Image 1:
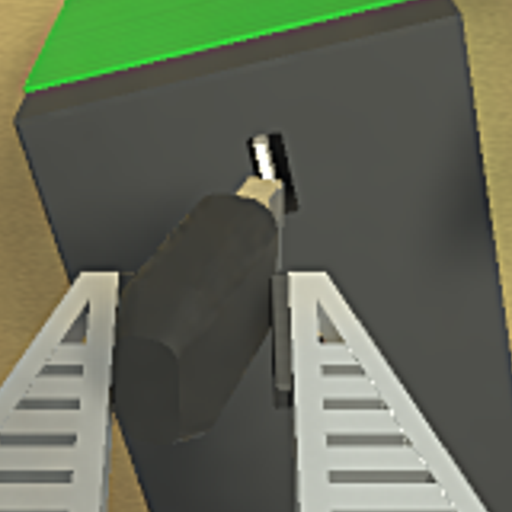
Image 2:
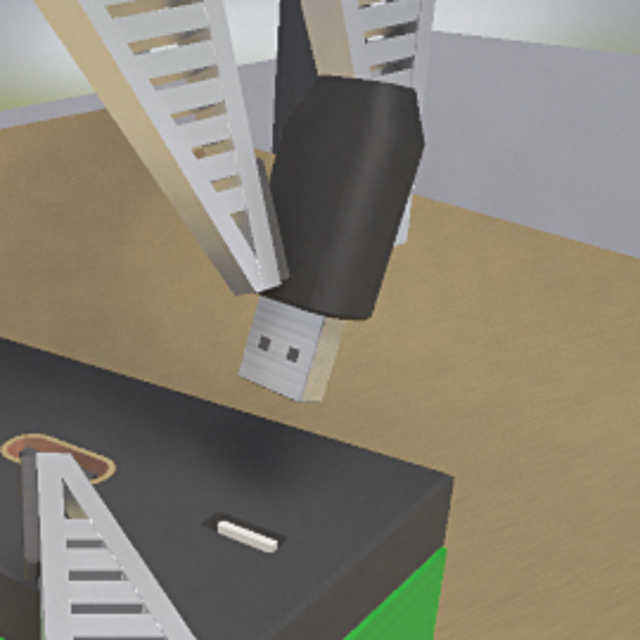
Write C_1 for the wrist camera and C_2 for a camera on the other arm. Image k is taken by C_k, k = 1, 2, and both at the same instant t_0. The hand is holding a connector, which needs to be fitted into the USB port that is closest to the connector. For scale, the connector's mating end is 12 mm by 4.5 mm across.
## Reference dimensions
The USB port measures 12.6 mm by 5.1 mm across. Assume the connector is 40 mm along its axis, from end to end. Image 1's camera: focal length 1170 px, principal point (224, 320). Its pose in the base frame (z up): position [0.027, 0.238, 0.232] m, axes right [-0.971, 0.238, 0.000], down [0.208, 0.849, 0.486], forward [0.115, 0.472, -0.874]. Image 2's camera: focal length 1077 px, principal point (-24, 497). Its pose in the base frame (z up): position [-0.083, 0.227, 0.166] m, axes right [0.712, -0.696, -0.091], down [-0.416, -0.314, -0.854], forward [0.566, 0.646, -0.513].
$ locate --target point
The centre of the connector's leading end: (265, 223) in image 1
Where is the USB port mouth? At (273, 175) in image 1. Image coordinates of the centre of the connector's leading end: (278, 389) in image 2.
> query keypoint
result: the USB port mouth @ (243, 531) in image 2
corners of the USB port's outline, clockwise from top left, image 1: (245, 139), (281, 131), (299, 211), (265, 218)
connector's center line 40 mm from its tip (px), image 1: (146, 391)
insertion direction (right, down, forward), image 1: [0.00, -0.49, 0.87]
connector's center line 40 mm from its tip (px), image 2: (367, 82)
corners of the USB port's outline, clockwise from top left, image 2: (198, 524), (218, 510), (290, 538), (270, 553)
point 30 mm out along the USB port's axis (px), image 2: (251, 346)
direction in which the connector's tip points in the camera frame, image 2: [-0.18, 0.92, 0.35]
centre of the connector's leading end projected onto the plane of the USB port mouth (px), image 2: (269, 536)
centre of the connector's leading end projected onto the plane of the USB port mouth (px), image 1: (260, 152)
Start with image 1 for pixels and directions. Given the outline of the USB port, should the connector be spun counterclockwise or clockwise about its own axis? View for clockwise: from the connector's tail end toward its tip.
counterclockwise
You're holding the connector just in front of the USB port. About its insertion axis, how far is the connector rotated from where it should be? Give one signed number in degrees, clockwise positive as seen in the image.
+13.8°
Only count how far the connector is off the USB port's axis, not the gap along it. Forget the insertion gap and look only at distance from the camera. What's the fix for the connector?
Move it away from the camera.
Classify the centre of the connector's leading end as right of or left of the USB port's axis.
left
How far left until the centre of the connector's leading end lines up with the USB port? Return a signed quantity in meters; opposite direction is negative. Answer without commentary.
-0.0016
